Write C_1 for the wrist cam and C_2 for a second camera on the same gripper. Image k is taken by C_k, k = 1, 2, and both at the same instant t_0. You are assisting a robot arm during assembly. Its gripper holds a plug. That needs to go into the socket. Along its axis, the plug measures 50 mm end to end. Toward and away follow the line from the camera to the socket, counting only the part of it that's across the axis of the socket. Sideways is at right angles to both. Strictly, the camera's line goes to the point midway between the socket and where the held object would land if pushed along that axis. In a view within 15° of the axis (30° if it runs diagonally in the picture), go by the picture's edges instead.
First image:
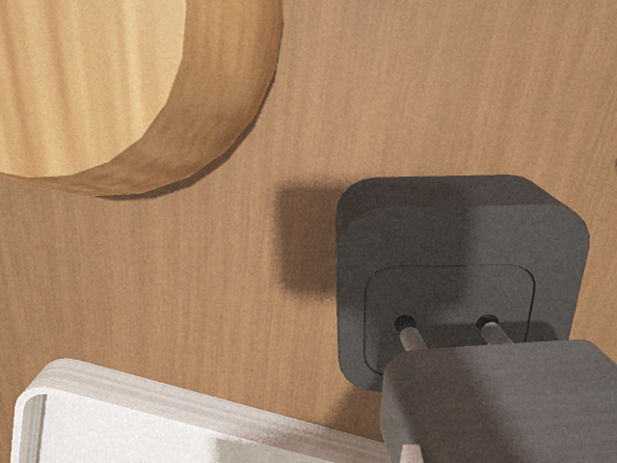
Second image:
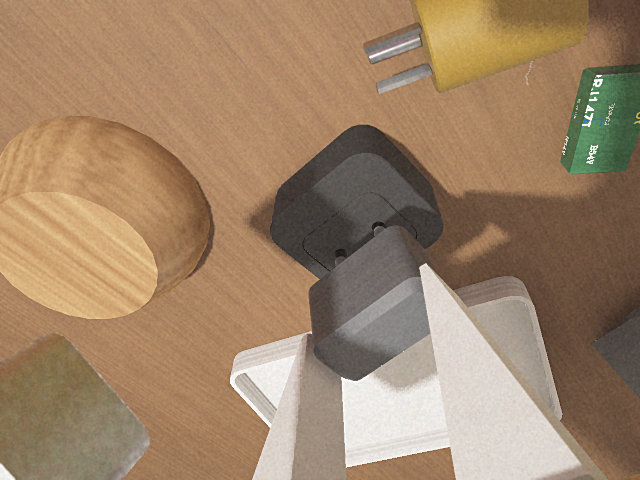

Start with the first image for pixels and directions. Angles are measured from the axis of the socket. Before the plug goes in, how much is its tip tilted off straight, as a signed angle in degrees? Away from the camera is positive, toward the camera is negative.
-3°
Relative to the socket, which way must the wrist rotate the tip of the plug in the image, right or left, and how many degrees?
Right, 7 degrees
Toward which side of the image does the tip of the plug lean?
Left
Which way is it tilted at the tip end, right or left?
left
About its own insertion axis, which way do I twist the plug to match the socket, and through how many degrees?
Counterclockwise, through 2 degrees.
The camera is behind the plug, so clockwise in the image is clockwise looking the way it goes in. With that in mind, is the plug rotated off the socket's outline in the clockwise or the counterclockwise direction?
It's rotated off in the clockwise direction.
